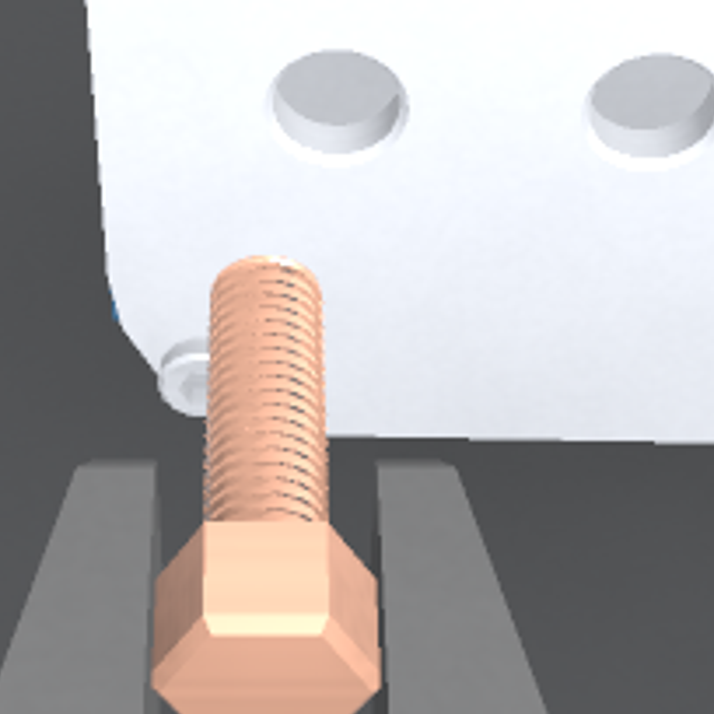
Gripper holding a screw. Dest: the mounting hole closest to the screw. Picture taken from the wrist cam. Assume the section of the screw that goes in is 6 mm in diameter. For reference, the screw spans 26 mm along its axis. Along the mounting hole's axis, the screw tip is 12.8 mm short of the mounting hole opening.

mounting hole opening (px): (336, 109)
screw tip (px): (266, 294)
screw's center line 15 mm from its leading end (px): (266, 510)
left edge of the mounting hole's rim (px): (272, 107)
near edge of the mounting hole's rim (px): (339, 57)
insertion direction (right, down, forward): [0.04, -0.70, 0.71]
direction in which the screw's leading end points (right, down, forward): [0.00, -0.72, 0.70]
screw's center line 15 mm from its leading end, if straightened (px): (254, 505)
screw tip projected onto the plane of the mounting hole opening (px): (274, 141)

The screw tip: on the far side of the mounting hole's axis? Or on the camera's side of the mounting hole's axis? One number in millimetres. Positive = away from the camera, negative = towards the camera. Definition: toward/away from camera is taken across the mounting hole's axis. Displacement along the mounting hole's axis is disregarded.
2.4

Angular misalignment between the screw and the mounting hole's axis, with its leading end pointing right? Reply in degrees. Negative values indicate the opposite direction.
-2

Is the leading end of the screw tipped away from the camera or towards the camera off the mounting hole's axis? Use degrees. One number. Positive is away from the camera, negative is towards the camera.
-1
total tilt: 2 deg
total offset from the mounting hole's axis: 4.2 mm
